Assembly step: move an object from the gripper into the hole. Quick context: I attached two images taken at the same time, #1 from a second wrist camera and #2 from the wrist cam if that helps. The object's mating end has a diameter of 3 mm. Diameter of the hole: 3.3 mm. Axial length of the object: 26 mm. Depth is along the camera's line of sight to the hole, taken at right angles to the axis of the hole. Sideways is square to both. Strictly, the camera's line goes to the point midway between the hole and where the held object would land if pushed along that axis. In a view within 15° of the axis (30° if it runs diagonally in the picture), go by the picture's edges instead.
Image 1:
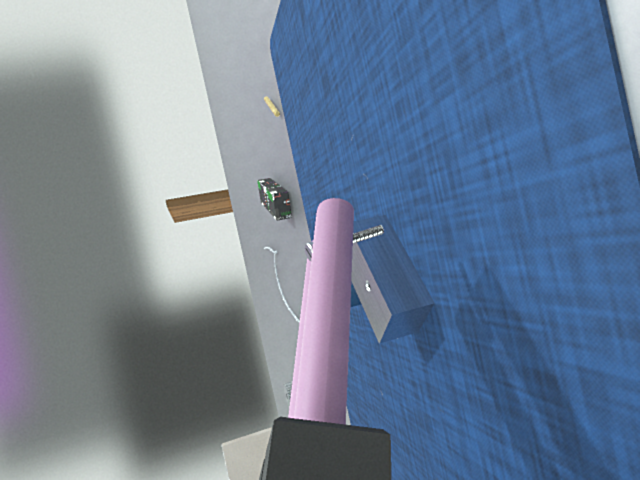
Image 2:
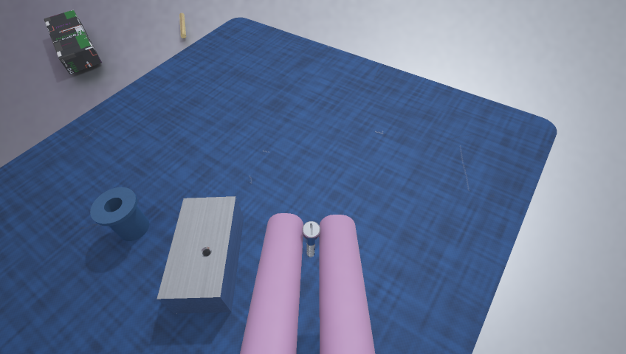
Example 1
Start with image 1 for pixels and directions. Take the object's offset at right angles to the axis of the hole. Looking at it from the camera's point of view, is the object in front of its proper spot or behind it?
front
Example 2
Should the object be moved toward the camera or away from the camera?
away from the camera
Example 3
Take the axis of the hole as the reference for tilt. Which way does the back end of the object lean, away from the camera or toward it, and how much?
Toward the camera, 7.7 degrees.
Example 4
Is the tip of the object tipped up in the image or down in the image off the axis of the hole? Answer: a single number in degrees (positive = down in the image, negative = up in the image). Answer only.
-5.6
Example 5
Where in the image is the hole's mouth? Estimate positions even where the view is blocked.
(368, 286)
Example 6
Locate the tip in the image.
(381, 229)
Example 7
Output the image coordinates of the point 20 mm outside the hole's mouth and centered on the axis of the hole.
(320, 297)
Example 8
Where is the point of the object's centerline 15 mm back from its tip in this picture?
(340, 242)
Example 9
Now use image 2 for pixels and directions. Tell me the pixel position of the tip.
(310, 253)
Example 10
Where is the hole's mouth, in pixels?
(206, 251)
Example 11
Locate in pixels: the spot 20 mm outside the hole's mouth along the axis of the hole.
(189, 226)
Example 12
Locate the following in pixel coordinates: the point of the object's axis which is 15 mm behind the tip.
(311, 240)
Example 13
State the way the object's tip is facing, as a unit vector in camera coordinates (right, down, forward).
[-0.01, 0.49, 0.87]
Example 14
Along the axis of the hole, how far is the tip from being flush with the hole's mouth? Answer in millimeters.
5 mm
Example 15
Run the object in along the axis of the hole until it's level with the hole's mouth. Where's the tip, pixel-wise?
(311, 259)
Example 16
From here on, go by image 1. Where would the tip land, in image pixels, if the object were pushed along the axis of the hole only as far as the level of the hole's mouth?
(396, 226)
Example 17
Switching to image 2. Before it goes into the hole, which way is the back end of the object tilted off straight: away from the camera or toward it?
The back end is tilted 9.5° toward the camera.
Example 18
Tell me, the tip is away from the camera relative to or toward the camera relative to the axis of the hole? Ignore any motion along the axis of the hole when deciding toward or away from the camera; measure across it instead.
toward
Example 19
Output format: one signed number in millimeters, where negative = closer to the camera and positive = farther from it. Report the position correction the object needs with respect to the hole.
22
